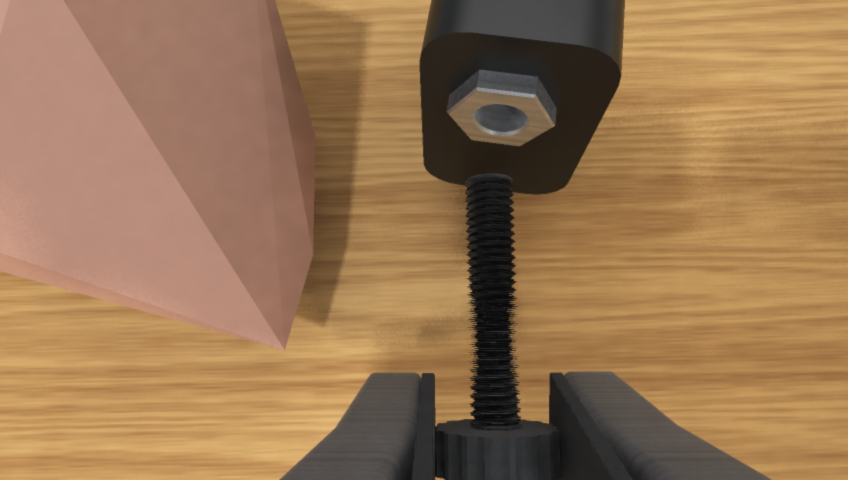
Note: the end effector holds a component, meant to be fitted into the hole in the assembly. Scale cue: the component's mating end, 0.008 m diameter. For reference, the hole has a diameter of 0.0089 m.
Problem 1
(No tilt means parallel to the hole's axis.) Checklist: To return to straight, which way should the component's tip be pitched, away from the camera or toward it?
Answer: The tip should be pitched 10° away from the camera.
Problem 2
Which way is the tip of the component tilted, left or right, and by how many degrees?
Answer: Left, 9 degrees
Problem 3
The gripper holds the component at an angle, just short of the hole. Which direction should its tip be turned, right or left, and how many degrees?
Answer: Right, 9 degrees
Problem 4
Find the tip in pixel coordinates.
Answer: [488, 179]
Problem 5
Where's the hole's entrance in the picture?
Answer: [500, 120]
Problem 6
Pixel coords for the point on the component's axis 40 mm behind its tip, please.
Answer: [496, 434]
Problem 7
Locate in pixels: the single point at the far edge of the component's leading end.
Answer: [487, 186]
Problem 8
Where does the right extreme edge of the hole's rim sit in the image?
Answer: [526, 123]
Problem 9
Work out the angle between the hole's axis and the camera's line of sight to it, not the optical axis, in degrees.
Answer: 58°
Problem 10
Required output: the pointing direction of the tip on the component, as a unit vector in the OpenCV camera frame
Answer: [-0.01, -0.98, 0.18]
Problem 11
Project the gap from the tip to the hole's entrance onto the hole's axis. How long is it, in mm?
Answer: 11.7 mm
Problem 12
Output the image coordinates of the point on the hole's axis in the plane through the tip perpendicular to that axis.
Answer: [492, 181]
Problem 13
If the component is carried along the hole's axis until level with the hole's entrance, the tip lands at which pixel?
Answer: [497, 118]
